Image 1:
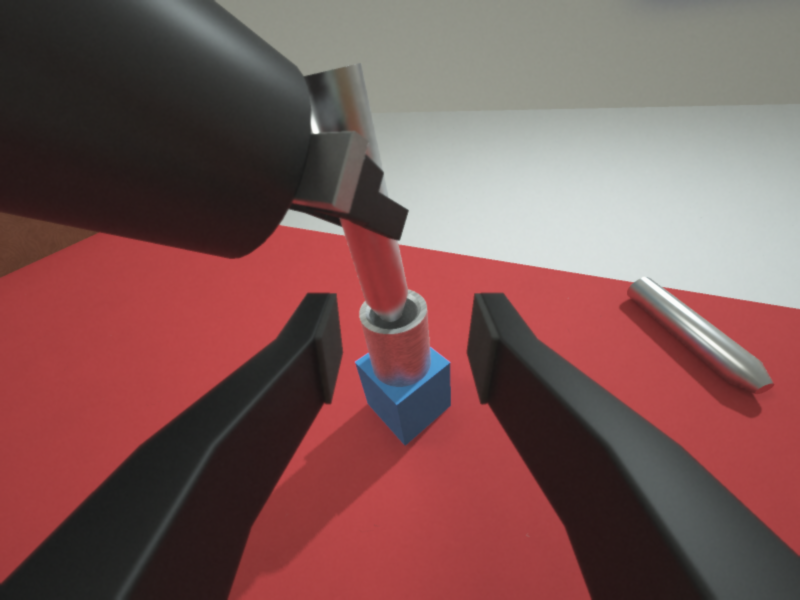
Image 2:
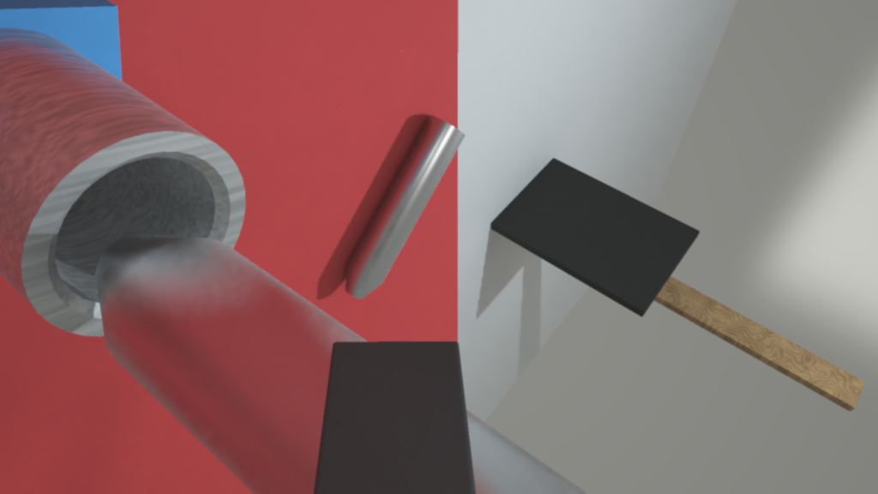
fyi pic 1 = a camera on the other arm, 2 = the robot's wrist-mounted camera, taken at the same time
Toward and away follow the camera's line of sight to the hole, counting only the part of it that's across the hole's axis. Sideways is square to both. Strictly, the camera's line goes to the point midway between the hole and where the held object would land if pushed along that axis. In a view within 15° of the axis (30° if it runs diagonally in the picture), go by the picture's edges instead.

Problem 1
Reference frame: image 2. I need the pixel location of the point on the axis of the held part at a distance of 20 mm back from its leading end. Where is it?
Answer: (200, 321)

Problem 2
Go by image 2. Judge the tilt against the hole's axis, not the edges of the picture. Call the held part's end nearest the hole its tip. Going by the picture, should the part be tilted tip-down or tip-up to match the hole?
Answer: tip-up

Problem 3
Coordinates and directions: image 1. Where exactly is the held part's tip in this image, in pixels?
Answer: (391, 314)

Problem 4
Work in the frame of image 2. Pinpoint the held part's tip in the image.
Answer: (131, 266)

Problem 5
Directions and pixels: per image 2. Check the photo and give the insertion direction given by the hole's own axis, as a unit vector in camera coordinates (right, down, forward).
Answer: [-0.78, -0.49, 0.39]

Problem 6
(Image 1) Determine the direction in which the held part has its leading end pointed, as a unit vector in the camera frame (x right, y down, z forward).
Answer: [0.18, 0.78, 0.59]

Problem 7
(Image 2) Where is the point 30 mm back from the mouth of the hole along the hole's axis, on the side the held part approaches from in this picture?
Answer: (262, 331)

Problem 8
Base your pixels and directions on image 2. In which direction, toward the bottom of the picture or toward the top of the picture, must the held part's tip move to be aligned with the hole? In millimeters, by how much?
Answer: 5 mm up

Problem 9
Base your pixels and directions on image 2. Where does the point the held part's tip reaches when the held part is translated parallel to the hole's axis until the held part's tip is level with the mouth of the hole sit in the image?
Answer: (129, 264)

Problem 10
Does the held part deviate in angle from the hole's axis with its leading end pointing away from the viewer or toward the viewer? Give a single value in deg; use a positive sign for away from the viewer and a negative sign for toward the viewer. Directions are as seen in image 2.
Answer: 5

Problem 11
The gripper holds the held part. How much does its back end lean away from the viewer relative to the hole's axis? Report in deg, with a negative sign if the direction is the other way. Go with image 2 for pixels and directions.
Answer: -5

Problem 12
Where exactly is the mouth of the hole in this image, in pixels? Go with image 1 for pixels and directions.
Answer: (392, 309)

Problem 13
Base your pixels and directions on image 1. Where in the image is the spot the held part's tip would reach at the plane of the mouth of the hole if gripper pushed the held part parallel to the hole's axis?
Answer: (391, 315)

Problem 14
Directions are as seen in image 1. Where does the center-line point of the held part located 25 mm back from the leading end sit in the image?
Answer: (382, 279)

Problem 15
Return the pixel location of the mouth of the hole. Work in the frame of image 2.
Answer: (150, 238)

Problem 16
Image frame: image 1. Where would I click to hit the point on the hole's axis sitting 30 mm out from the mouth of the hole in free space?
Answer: (386, 267)

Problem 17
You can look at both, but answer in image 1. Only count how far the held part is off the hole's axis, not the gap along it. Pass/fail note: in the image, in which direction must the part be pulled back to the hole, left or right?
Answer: Right

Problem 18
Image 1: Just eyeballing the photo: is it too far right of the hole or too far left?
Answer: It's too far left.
